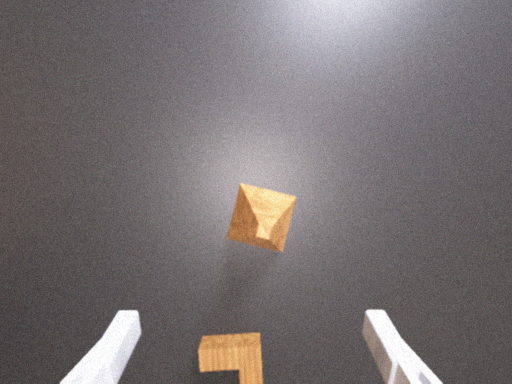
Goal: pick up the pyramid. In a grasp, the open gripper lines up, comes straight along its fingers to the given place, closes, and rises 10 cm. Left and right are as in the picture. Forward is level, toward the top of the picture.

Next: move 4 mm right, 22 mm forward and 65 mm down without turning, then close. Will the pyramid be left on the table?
No
